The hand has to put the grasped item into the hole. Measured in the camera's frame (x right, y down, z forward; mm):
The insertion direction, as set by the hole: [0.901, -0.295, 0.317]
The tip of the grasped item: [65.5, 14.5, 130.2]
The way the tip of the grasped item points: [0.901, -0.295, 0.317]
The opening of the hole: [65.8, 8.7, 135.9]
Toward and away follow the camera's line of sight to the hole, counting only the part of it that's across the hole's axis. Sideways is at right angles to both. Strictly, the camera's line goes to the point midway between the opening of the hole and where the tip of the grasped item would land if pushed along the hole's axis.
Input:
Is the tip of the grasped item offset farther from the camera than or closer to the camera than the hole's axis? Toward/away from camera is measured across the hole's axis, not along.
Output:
Closer

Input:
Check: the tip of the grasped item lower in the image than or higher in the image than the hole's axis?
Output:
Lower

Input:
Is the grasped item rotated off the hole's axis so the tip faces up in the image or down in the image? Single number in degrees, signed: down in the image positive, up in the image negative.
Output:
0.0
